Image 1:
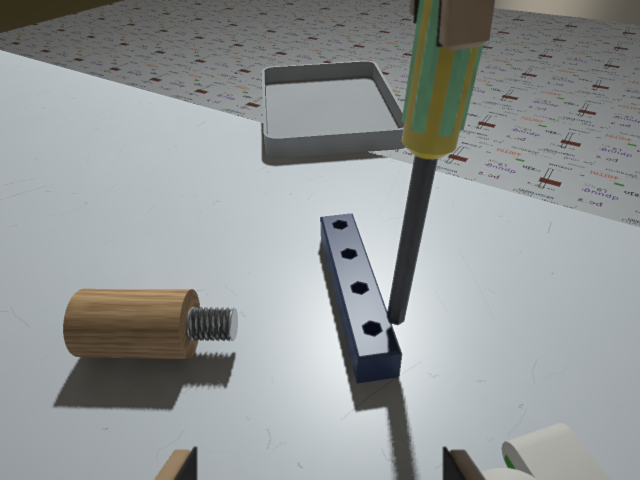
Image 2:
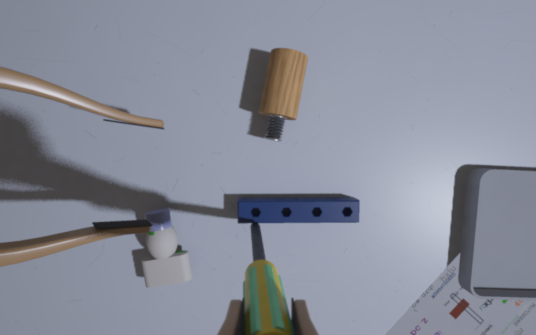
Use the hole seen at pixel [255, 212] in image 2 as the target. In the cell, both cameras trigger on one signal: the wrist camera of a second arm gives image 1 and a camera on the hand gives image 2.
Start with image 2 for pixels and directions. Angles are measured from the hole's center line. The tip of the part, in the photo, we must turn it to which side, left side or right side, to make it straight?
right

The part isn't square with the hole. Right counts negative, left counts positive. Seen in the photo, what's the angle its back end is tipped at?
-3°

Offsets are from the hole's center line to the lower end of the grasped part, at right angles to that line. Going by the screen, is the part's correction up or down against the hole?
The correction is up on the screen.

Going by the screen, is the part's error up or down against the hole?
The error is down on the screen.

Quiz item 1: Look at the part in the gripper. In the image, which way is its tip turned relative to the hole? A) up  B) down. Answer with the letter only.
A

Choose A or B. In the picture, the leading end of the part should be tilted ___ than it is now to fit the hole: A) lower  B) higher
A

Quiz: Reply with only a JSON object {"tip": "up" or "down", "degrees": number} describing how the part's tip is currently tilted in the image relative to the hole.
{"tip": "up", "degrees": 5}
